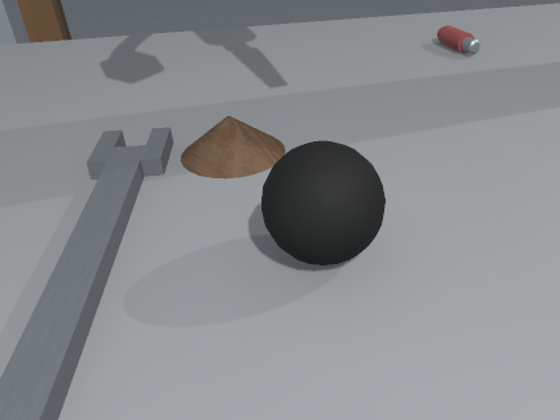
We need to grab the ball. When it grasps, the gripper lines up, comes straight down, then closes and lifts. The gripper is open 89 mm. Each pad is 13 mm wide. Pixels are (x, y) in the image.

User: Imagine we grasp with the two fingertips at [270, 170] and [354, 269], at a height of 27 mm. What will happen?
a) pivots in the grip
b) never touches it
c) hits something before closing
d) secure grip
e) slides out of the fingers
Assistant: d
